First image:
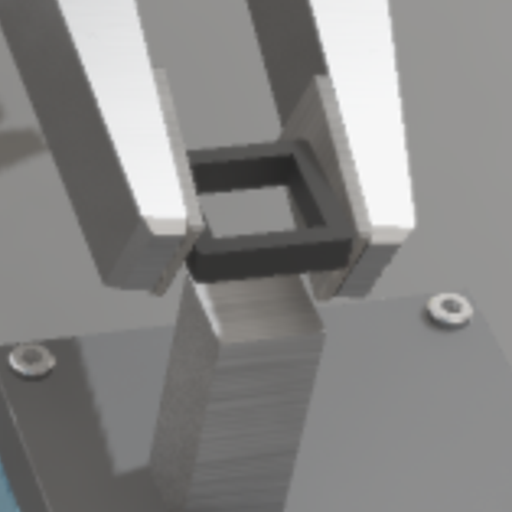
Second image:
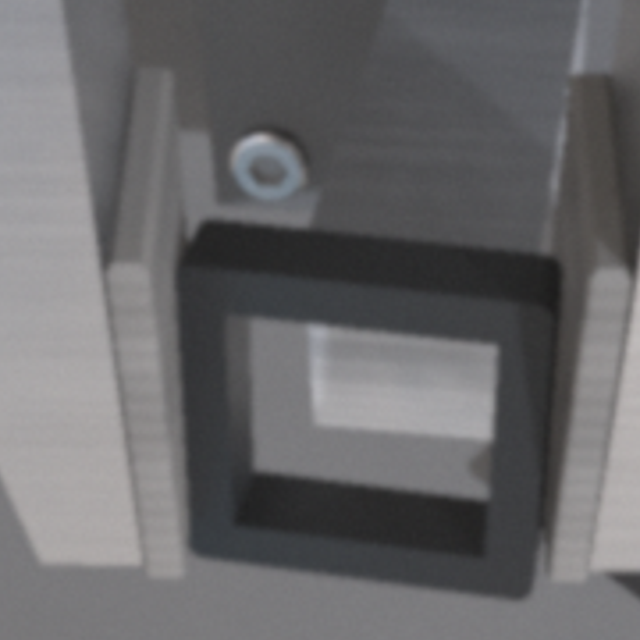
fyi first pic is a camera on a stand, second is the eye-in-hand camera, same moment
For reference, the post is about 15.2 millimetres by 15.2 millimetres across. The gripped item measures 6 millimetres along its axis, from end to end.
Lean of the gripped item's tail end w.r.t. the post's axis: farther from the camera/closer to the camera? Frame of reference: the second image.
Closer
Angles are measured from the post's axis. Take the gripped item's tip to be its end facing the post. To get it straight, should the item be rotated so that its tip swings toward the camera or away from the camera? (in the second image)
Toward the camera
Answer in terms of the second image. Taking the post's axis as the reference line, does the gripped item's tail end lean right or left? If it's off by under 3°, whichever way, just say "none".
none
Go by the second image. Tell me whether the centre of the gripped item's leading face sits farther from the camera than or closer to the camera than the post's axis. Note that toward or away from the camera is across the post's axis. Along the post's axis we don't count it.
Closer
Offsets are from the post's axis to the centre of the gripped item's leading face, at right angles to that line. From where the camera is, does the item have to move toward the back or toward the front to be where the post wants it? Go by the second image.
back
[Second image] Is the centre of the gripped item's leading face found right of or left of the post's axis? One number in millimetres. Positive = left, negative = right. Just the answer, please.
2
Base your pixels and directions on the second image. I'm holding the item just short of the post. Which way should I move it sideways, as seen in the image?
Right.
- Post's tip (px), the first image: [256, 300]
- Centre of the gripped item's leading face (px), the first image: [249, 227]
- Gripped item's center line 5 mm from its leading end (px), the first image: [253, 198]
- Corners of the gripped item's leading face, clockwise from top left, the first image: [150, 185], [302, 169], [350, 269], [194, 286]
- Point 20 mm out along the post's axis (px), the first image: [280, 191]
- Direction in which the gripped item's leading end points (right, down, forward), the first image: [0.00, 0.72, 0.69]
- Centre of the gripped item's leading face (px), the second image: [376, 385]
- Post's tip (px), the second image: [421, 345]
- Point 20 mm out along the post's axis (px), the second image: [371, 551]
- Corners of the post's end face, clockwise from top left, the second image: [303, 243], [538, 259], [533, 443], [314, 424]
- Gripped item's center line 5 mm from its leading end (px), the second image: [360, 434]
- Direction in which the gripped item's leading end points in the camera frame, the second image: [0.19, -0.56, 0.80]
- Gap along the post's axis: 10 mm
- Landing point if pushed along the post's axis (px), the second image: [401, 291]
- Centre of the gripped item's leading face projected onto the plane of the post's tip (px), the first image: [237, 280]
